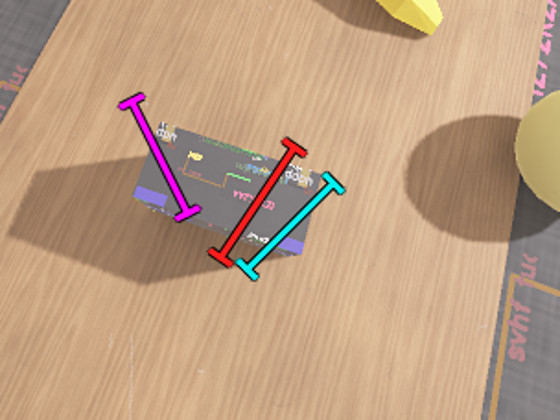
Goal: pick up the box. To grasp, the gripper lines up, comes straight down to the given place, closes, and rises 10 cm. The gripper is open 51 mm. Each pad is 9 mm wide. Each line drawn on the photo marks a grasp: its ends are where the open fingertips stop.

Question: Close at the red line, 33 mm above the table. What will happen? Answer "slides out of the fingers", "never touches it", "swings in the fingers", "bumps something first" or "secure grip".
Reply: secure grip
